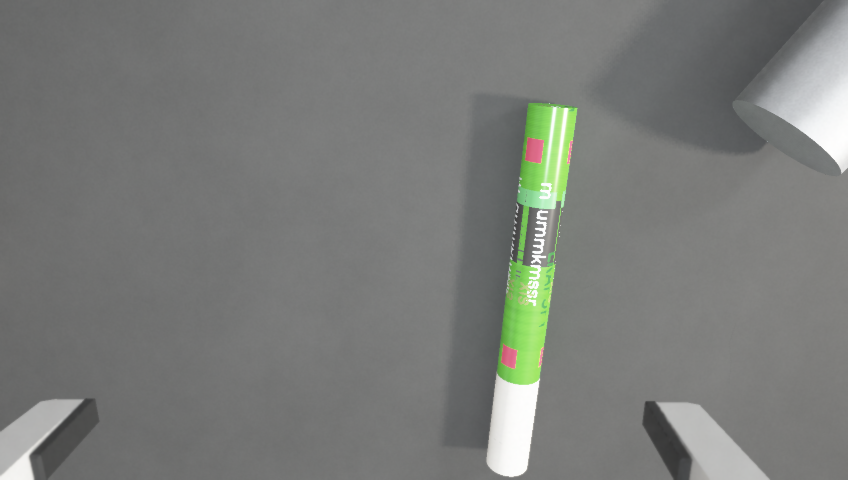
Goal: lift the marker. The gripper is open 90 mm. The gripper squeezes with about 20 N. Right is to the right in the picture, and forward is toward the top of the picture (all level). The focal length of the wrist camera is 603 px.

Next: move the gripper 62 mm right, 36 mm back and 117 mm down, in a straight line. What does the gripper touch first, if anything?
Nothing
